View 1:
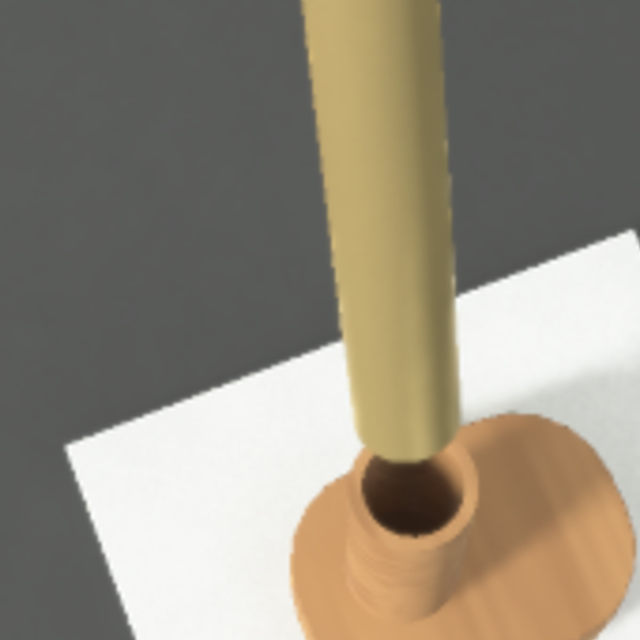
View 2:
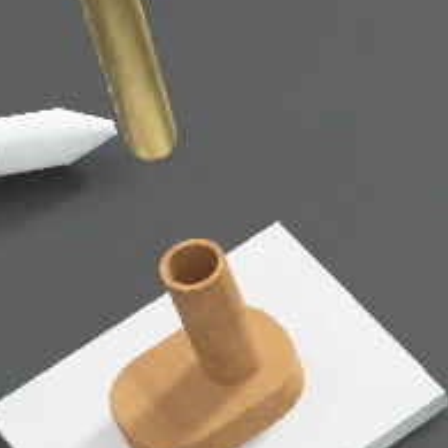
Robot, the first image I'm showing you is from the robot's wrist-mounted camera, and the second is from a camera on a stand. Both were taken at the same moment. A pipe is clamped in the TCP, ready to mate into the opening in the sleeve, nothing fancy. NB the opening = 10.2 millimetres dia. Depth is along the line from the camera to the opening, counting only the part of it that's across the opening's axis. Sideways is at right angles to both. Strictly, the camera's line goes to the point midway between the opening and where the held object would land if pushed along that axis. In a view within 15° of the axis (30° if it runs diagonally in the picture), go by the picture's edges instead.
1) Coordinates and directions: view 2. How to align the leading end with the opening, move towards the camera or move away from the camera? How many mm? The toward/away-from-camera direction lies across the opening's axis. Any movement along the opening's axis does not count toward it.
towards, 3.1 mm
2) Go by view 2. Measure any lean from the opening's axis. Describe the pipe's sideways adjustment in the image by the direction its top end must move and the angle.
Left, 3°
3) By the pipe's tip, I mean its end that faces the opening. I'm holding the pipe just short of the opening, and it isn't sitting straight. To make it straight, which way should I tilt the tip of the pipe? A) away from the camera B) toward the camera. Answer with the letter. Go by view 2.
B
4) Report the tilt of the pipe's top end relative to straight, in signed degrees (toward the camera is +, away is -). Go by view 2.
+17°
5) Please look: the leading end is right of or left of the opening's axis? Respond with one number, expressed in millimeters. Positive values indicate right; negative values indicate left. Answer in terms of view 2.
2.2
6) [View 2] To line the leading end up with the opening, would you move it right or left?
left
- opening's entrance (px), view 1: x=413, y=486
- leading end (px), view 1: x=407, y=415
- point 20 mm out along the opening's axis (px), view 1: x=421, y=424
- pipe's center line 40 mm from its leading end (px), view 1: x=378, y=92
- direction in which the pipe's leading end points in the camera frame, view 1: [0.04, 0.66, 0.75]
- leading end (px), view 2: x=151, y=136
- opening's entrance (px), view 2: x=192, y=264
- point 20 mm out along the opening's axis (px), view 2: x=164, y=197
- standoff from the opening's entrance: 33.0 mm
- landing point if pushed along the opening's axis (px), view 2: x=198, y=249
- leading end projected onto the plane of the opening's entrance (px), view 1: x=395, y=519
